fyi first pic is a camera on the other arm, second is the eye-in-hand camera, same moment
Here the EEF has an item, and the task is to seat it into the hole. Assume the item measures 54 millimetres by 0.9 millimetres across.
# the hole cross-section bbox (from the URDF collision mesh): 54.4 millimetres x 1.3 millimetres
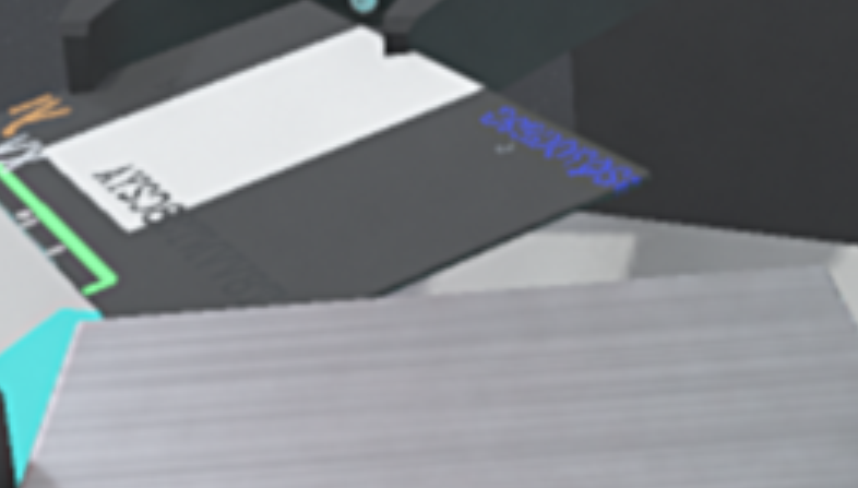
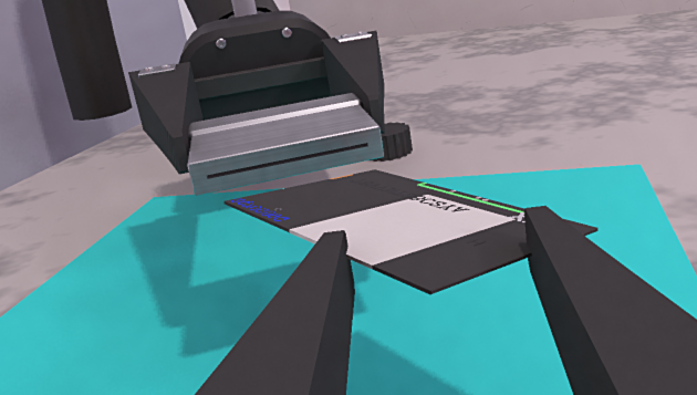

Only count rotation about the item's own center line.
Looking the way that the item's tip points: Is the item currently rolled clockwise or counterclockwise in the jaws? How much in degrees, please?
Clockwise, 8°
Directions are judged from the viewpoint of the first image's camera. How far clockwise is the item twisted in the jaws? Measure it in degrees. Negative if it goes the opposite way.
-8
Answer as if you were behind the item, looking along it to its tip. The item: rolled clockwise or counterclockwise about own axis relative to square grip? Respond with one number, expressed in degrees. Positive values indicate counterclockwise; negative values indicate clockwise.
-8
